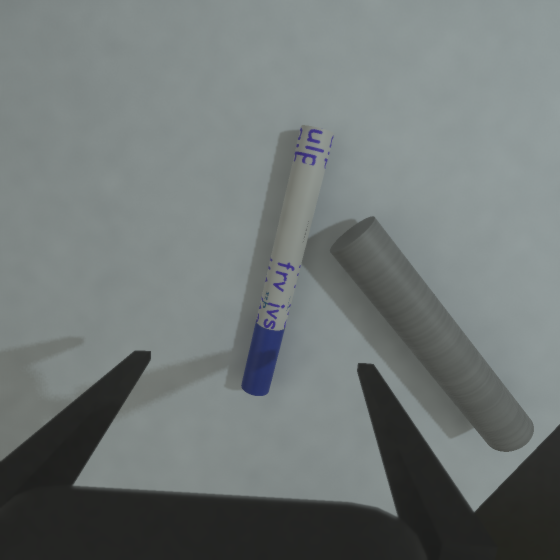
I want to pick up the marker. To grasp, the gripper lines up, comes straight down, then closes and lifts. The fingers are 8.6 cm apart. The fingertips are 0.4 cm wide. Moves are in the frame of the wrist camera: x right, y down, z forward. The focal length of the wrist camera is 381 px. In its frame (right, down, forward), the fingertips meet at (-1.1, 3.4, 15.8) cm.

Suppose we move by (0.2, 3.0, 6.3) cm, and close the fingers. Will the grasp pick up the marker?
No

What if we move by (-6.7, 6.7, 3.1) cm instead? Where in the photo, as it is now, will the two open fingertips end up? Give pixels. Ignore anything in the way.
(36, 477) and (208, 487)

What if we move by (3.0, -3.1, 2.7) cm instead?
(231, 279) and (408, 289)
